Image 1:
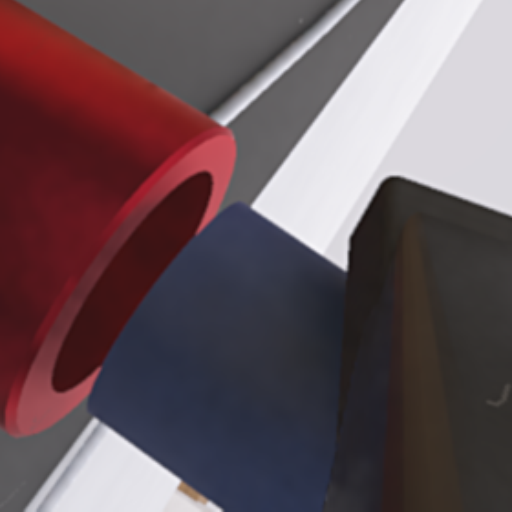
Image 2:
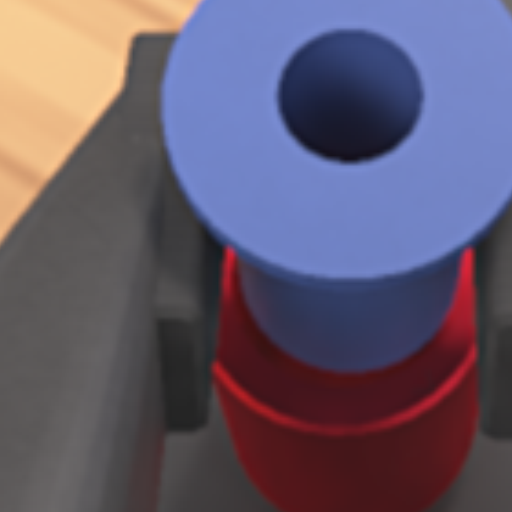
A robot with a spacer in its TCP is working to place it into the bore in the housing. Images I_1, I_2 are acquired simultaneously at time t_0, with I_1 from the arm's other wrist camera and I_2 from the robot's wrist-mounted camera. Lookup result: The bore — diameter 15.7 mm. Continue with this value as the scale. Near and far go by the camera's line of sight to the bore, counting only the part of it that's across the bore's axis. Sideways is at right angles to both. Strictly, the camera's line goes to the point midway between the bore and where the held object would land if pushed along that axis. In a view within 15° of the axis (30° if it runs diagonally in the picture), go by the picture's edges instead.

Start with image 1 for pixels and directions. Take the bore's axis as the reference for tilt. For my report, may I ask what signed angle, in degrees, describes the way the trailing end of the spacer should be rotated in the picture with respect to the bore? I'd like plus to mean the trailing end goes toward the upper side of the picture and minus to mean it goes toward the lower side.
+2°

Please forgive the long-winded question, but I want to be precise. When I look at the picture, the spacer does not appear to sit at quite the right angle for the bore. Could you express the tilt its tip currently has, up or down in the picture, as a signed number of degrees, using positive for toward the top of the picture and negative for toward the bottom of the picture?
+2°

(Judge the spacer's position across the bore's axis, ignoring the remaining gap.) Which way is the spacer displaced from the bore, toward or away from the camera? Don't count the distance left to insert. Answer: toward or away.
away

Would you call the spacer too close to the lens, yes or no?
No

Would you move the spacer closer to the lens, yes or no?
Yes
